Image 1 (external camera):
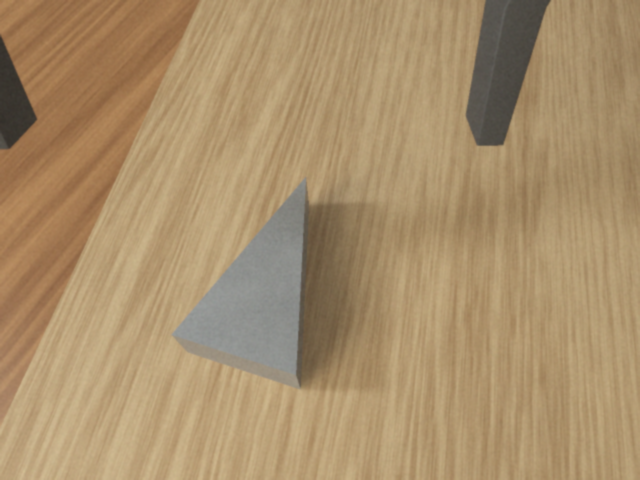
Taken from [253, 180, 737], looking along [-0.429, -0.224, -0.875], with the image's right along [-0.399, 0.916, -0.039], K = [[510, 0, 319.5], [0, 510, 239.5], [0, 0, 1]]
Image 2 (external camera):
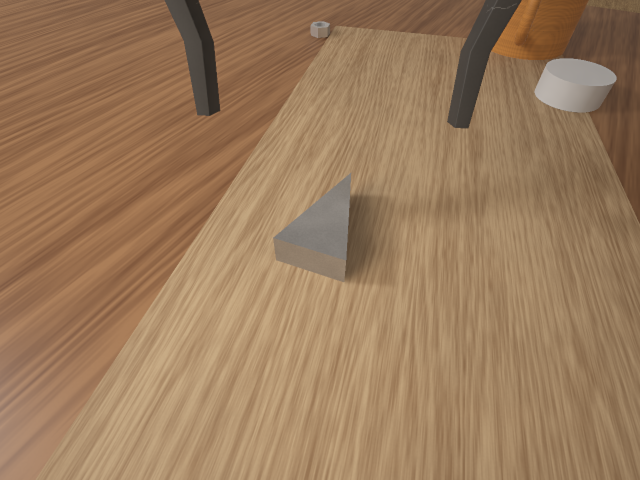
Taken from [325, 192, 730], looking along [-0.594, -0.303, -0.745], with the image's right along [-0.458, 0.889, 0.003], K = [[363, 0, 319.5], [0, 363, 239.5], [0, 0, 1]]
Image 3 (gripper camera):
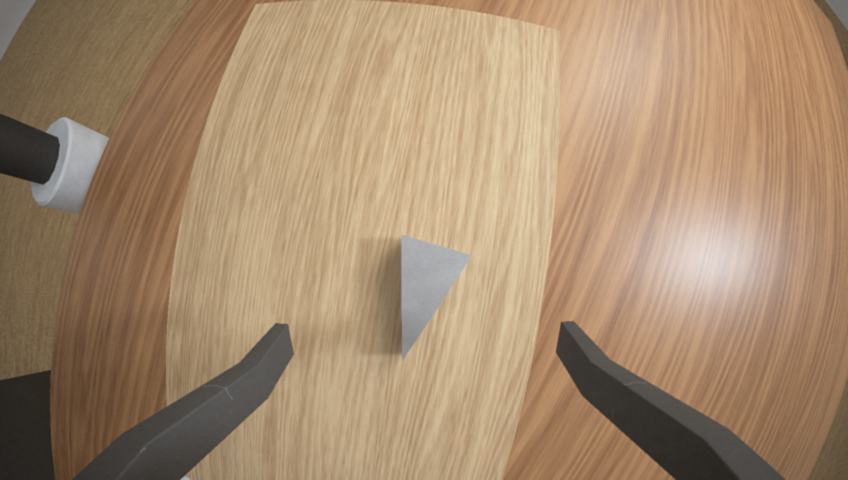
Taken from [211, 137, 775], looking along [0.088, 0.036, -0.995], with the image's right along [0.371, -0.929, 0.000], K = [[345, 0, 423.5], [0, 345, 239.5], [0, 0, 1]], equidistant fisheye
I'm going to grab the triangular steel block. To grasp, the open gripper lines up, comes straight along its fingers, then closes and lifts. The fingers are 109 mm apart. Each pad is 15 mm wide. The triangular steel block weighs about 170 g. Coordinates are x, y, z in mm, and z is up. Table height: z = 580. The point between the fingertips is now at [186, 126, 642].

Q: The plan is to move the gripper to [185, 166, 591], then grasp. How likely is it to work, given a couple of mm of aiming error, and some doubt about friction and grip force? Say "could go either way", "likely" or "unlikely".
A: likely

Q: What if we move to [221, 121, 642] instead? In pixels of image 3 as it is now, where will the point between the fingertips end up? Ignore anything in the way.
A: [471, 264]

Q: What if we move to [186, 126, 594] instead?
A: [424, 325]

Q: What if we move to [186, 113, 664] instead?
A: [462, 371]

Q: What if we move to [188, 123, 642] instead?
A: [436, 341]

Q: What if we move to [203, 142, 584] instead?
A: [410, 283]
